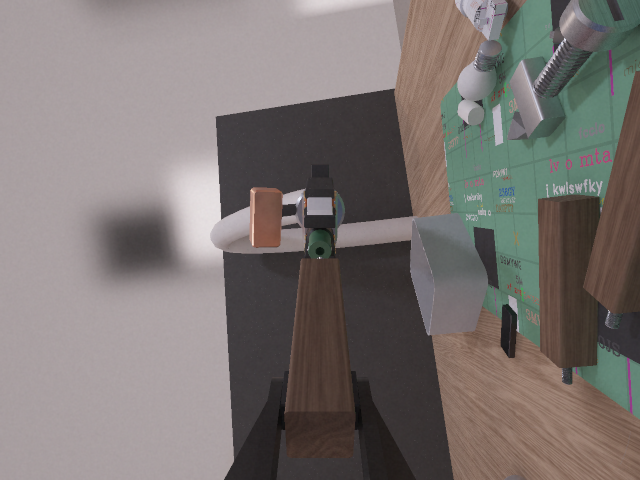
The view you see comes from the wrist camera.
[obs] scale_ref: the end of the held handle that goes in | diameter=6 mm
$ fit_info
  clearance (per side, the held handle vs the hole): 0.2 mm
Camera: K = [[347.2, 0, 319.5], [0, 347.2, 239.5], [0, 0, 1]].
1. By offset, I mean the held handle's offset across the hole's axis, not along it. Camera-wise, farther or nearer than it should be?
Nearer
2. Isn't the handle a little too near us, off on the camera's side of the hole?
Yes
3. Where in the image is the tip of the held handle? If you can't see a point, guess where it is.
[320, 260]
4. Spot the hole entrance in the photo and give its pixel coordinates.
[319, 251]
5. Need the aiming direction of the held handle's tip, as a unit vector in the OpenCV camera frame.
[0.00, -0.42, 0.91]
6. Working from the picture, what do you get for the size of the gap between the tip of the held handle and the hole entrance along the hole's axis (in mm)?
16.5
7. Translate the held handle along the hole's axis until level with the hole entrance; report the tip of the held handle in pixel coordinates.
[320, 249]
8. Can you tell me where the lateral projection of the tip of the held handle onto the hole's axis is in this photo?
[319, 262]
